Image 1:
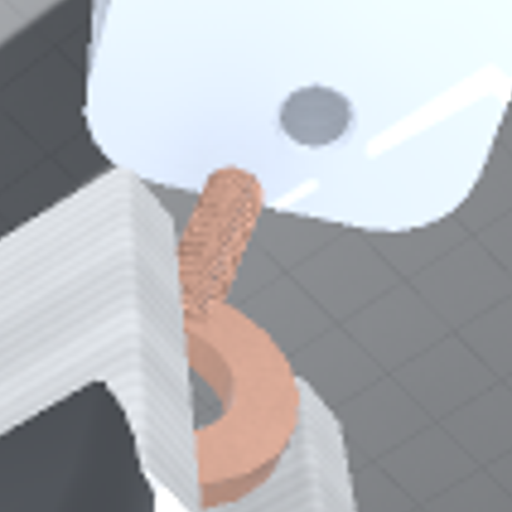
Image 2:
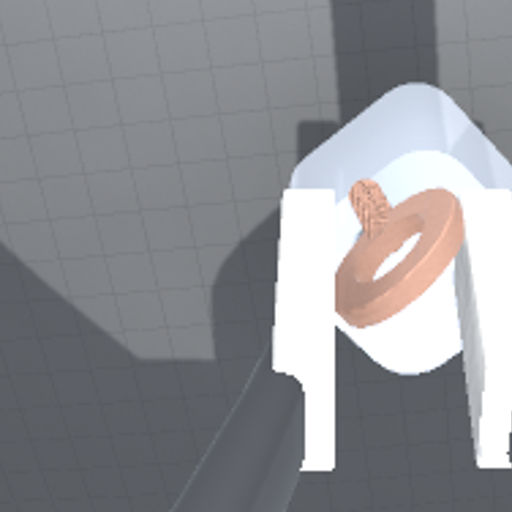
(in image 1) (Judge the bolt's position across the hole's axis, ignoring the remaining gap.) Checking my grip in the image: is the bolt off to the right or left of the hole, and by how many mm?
Left, 8.1 mm
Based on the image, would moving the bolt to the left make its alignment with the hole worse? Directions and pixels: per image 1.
Yes
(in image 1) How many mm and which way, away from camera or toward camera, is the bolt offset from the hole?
6.9 mm away from the camera.
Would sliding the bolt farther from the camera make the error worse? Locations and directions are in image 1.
Yes
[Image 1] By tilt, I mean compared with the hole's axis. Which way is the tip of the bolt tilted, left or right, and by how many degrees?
Right, 14 degrees
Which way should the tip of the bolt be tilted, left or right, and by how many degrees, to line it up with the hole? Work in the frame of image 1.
Left, 14 degrees
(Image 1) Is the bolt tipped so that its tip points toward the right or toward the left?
Its tip points toward the right.
